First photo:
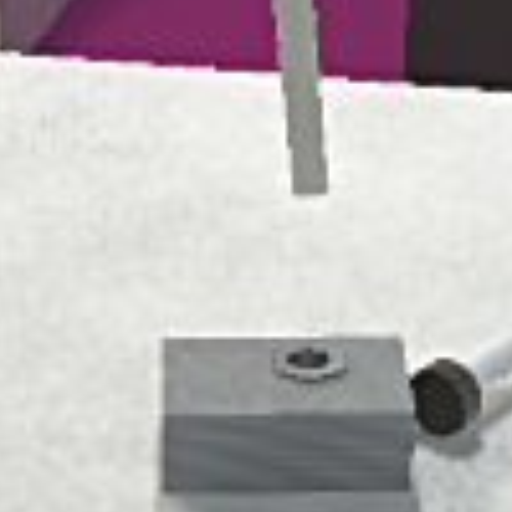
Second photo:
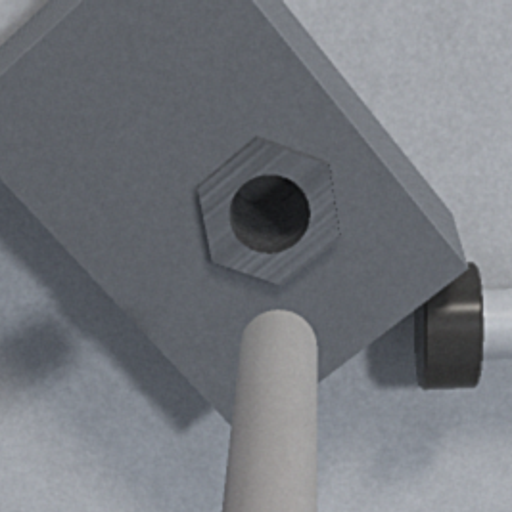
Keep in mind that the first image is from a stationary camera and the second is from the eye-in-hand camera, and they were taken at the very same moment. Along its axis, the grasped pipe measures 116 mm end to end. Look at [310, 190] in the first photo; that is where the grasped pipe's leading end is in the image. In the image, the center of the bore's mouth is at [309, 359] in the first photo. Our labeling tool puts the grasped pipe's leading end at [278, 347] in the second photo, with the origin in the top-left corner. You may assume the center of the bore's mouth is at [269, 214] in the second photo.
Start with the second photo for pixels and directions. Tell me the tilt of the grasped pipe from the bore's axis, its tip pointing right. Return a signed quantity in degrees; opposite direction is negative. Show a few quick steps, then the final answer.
Tip at [278, 347]
30 mm back along its center line: [273, 442]
If it were straight, that would be at [285, 467]
The difference has a component of 10.5 px left
At about 9.9 px/mm, that's 10.5 / 9.9 = 1.1 mm
Its back end leans asin(1.1 / 30) = 2° that way, so its tip points right
Final answer: 2
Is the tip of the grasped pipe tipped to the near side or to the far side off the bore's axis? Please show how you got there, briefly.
If it were straight, the grasped pipe would be seen about 23° from end-on
It's seen about 18° from end-on
Its back end leans 23 - 18 = 5° to the near side, so its tip points to the far side
Final answer: far side
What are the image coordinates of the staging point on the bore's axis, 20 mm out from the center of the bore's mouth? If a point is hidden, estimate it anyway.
[272, 269]
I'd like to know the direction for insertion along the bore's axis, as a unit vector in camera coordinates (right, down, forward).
[0.00, -0.58, 0.82]
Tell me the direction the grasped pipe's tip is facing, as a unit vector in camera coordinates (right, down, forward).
[0.04, -0.50, 0.87]
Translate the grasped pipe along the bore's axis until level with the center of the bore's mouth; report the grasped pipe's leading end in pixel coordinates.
[270, 212]
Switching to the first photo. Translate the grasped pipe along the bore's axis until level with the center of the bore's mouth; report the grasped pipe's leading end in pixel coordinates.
[308, 358]
